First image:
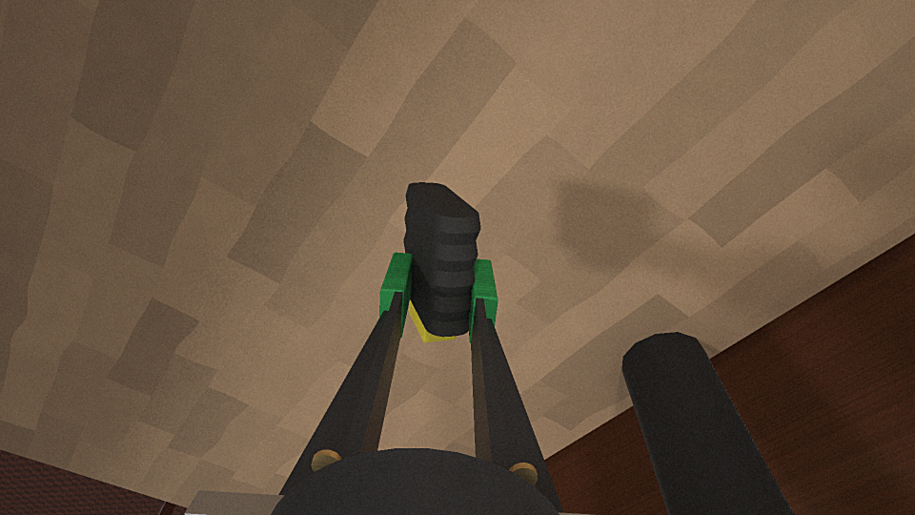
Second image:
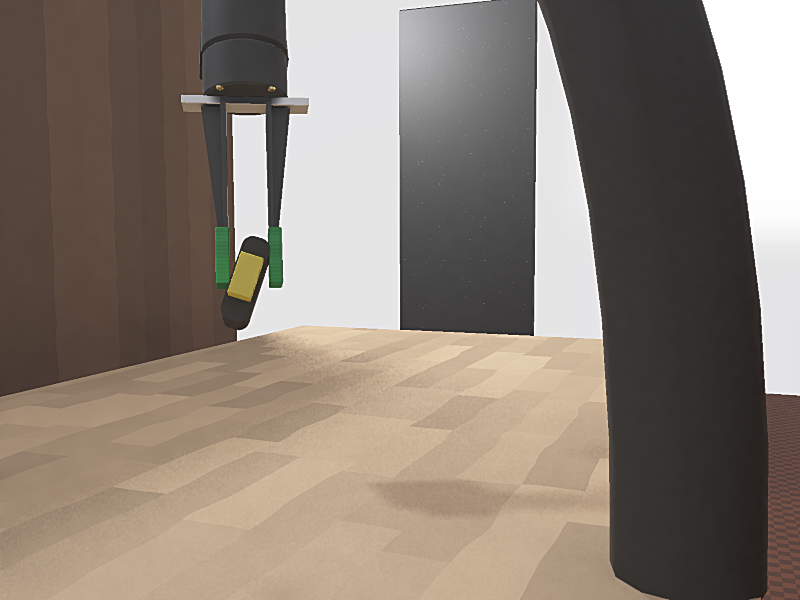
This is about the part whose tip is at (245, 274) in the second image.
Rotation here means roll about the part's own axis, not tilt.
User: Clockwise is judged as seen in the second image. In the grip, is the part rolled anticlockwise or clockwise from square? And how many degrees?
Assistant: clockwise, 19 degrees
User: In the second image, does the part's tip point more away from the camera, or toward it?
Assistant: toward
